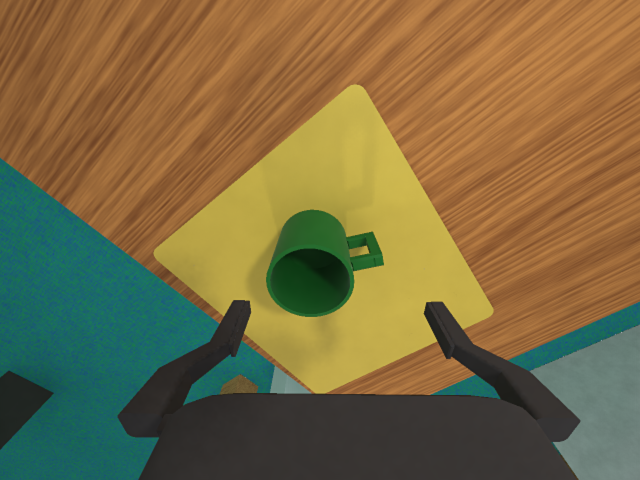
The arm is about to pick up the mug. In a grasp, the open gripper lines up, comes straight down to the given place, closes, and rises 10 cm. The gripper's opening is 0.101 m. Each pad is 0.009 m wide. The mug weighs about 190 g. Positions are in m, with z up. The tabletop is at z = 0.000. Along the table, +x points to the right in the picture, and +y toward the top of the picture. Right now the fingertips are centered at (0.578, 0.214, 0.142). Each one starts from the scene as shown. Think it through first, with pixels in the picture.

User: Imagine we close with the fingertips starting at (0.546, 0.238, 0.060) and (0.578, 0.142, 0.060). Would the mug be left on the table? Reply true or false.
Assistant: Open fingertips: (294, 217) and (330, 308)
Their height above the table: 0.060 m
Way in: clear.
The fingers overlap it by 0.020 m from their tips.
Width at the pads: 0.073 m
Once gripped, the pads press on it head-on.
Weight: about 190 g
Center of mass: (318, 255), 0.002 m horizontally from the middle of where it's gripped
The pads can hold that.
Answer: false

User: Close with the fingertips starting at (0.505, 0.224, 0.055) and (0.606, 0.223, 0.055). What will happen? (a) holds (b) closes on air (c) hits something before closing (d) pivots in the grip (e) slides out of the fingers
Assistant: Open fingertips: (248, 229) and (365, 230)
Their height above the table: 0.055 m
Way in: clear.
The fingers overlap it by 0.025 m from their tips.
They meet a corner or a slope.
That's too steep for friction to hold.
Answer: e

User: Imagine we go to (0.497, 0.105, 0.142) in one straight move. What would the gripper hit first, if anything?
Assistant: Path of the gripper's tip: (337, 306) to (228, 417)
Height above the table: 0.142 m to 0.142 m
Nothing is in the way.
Answer: Nothing

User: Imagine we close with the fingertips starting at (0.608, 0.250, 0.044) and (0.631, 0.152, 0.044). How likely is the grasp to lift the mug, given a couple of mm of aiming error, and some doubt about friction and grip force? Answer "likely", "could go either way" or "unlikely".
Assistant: Open fingertips: (368, 197) and (382, 290)
Their height above the table: 0.044 m
Way in: clear.
The fingers overlap it by 0.024 m from their tips.
Width at the pads: 0.011 m
Once gripped, the pads press on it head-on.
Weight: about 190 g
Center of mass: (318, 255), 0.056 m horizontally from the middle of where it's gripped
The pads can hold that.
Answer: likely

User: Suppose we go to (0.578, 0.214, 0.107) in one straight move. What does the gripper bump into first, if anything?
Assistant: Path of the gripper's tip: (337, 306) to (334, 273)
Height above the table: 0.142 m to 0.107 m
Nothing is in the way.
Answer: Nothing
